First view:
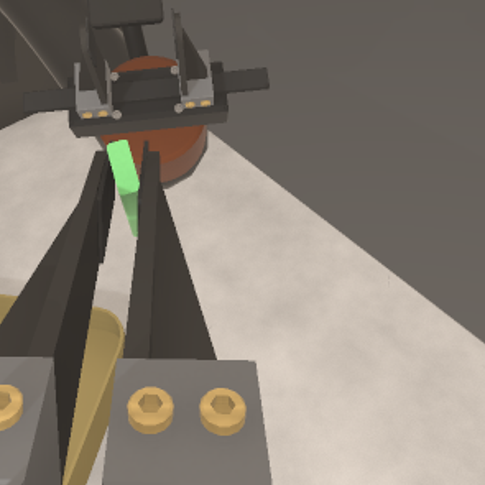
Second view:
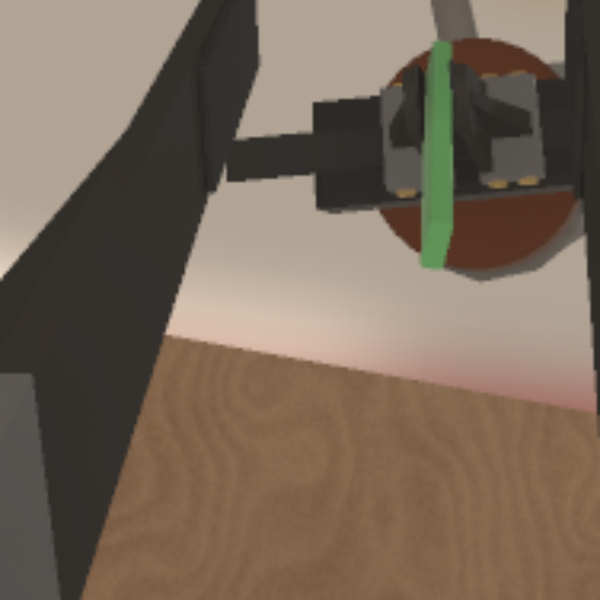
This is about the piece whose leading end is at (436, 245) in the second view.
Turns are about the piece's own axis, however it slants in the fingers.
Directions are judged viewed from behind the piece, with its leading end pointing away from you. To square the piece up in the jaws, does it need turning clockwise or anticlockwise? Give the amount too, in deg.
clockwise, 18°

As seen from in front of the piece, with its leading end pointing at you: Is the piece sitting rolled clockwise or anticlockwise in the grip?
clockwise
